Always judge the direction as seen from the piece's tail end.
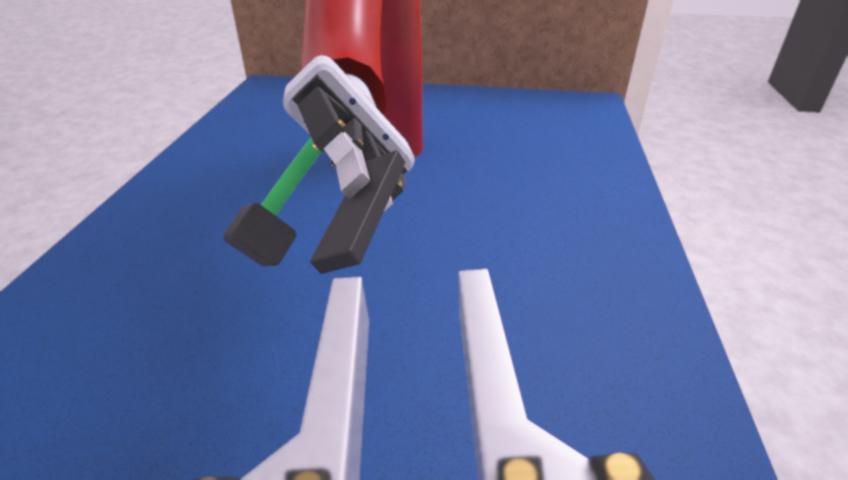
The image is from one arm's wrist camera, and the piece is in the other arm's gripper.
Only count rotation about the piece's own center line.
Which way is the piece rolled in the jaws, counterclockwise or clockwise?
Counterclockwise
